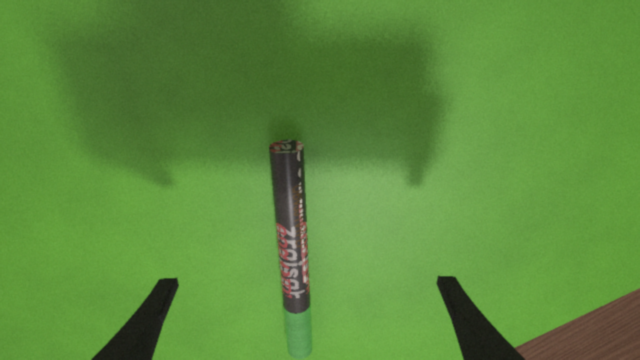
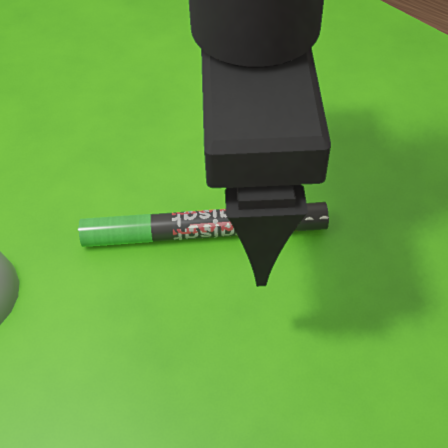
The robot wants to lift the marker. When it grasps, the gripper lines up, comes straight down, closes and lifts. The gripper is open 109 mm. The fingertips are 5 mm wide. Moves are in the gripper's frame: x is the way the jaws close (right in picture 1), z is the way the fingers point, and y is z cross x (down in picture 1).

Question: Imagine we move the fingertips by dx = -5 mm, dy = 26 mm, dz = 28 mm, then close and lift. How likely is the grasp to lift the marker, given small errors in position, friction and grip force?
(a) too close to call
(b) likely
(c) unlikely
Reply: c
